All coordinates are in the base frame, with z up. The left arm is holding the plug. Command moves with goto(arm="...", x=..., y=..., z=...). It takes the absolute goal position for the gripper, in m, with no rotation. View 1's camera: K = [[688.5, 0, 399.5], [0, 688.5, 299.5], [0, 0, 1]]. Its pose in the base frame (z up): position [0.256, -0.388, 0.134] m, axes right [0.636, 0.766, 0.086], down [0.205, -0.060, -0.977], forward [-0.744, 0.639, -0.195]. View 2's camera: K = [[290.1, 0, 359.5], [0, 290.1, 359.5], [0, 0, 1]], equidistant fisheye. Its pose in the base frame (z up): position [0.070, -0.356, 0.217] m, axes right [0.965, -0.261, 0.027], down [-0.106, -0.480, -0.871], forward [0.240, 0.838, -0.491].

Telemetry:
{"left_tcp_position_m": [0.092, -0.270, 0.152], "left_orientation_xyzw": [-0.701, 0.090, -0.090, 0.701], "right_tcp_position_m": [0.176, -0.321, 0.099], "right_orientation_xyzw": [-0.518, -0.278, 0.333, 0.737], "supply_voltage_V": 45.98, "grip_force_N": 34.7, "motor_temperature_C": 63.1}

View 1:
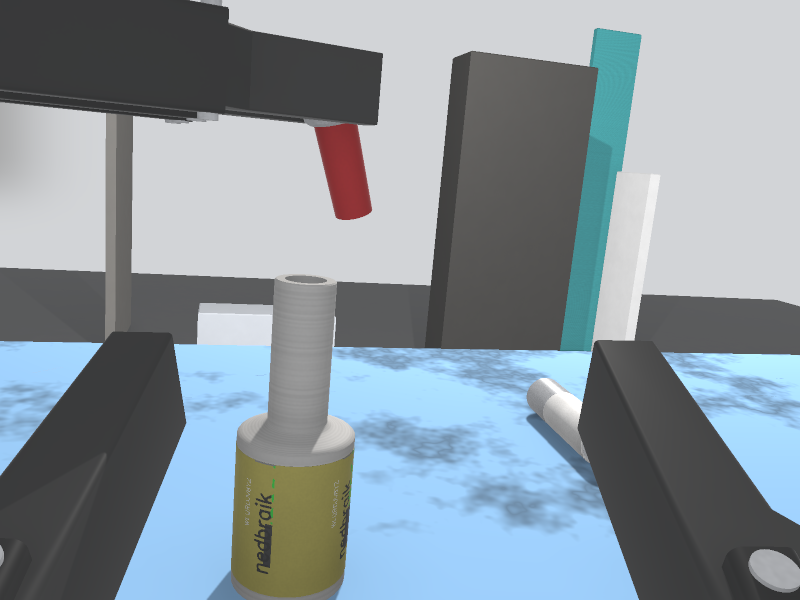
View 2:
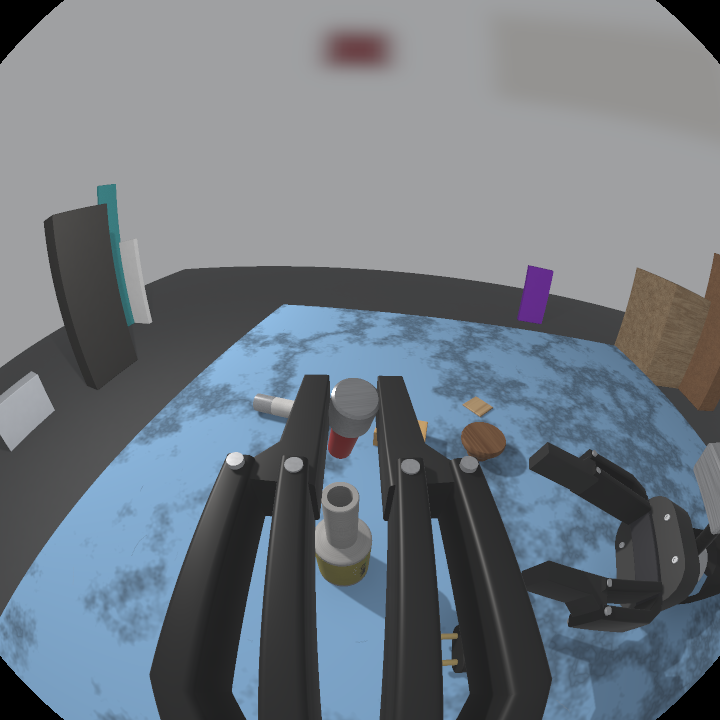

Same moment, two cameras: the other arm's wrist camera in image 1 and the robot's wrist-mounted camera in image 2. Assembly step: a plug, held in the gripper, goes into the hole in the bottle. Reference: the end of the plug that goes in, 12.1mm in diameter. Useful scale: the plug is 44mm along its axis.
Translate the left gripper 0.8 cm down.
goto(arm="left", x=0.092, y=-0.270, z=0.144)
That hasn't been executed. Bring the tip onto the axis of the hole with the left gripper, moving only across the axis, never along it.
goto(arm="left", x=0.089, y=-0.283, z=0.152)
